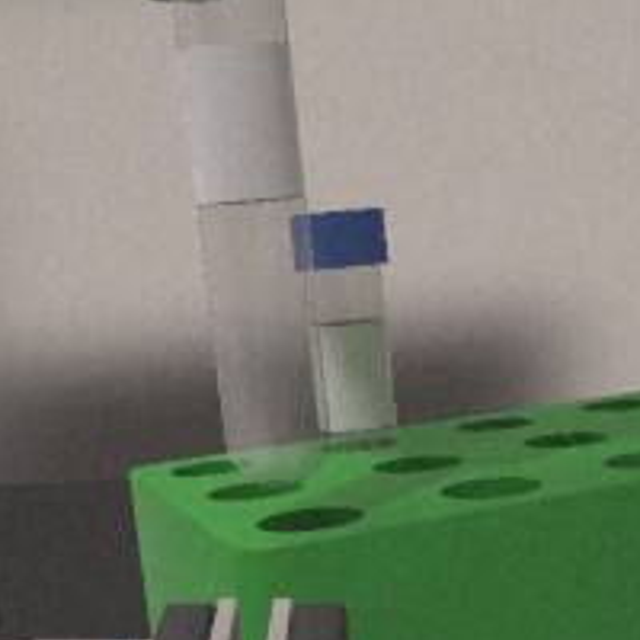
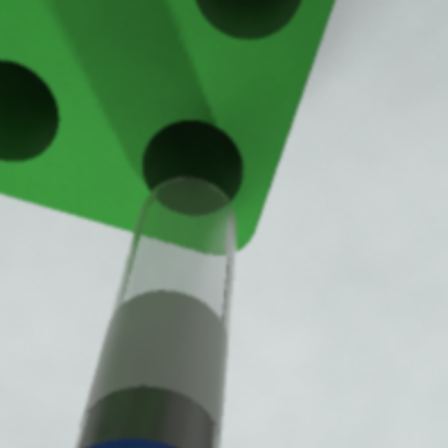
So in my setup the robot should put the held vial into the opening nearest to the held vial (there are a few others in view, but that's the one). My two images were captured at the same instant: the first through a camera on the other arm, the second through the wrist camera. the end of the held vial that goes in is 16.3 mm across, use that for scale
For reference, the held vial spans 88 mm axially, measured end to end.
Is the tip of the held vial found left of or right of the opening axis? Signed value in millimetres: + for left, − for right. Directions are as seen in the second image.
-0.8
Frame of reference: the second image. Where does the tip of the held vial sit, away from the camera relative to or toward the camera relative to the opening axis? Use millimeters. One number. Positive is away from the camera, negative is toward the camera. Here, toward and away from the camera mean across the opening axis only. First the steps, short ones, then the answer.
The second image: leading end at [191, 207], opening at [192, 169]
The first image: leading end at [283, 484], opening at [310, 519]
Let g be the gap along the axis, d the offset away from the second image's camera, and s the offset to the right in the second image
s ≈ 0.8 mm
In the second image it looks 6.3 mm out along the axis: 0.39 g + 0.92 d - 0.01 s = 6.3
In the first image it looks 5.8 mm out along the axis: 0.98 g - 0.08 d - 0.19 s = 5.8
Solving: g = 6.4 mm, d = 4.1 mm
Final answer: 4.1
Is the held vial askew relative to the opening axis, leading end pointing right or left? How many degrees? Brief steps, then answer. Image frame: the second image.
Leading end at [191, 207]
50 mm back along its center line: [162, 370]
If it were straight, that would be at [162, 370]
The difference has a component of 0.0 px right
At about 7.86 px/mm, that's 0.0 / 7.86 = 0.0 mm
Its back end leans asin(0.0 / 50) = 0° that way
Final answer: 0°
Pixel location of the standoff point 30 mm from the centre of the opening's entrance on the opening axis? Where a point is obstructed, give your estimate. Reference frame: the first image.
[289, 331]
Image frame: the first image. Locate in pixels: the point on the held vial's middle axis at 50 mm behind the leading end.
[246, 158]
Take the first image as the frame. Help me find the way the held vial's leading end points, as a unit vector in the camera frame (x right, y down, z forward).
[0.09, 0.98, 0.20]
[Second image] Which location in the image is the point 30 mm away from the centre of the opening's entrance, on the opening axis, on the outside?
[178, 247]
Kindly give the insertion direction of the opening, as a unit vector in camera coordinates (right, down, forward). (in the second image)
[0.00, -0.56, 0.83]
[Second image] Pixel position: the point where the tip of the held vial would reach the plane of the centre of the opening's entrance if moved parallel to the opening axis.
[193, 191]
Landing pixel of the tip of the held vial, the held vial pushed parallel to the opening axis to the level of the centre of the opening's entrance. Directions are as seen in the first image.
[288, 524]
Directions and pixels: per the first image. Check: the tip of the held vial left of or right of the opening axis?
Left
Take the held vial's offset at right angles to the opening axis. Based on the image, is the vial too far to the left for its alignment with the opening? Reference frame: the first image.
Yes
